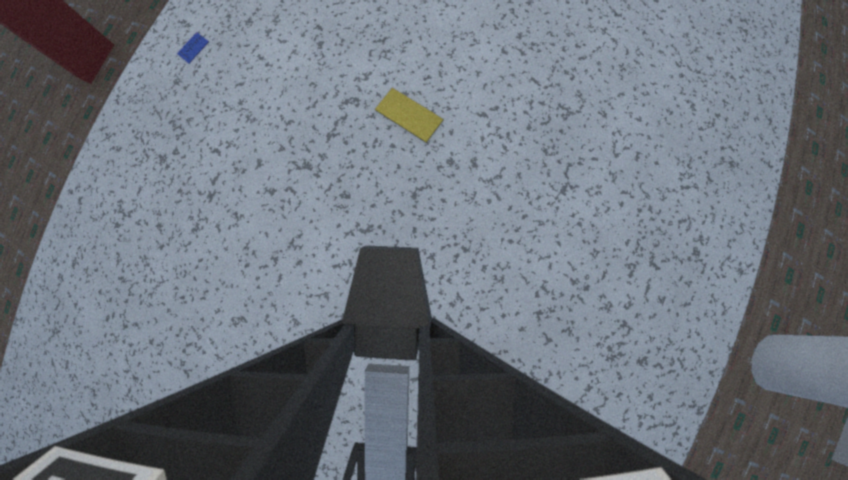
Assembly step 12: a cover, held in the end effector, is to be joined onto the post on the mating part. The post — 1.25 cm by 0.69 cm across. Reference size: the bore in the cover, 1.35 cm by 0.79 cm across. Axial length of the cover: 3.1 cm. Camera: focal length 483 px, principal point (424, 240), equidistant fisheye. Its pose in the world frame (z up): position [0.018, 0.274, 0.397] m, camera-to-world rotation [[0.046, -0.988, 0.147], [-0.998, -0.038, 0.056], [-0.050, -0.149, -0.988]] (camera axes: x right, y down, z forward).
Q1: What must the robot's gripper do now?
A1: It's lined up and straight, so guide it straight on.

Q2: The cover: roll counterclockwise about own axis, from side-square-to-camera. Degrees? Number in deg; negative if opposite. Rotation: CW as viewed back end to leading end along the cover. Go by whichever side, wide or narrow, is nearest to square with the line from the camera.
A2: -8

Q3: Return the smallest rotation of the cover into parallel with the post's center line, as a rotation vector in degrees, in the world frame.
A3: [0, 0, 0]

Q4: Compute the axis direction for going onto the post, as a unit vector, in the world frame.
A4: [-0.97, 0.00, -0.24]

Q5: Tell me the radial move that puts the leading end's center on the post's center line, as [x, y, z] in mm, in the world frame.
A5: [0.0, 0.0, -0.1]

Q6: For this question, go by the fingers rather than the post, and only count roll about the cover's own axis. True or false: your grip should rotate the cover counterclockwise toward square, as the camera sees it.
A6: True

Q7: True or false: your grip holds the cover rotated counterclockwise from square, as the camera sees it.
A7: False
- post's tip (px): (387, 368)
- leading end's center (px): (387, 352)
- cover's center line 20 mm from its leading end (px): (388, 285)
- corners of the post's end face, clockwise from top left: (368, 363), (409, 365), (407, 374), (364, 371)
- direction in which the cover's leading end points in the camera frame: [-0.03, 0.99, 0.10]
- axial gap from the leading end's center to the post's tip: 5.1 mm
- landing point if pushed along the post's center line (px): (387, 368)
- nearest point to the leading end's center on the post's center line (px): (387, 352)
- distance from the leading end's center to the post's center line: 0.1 mm
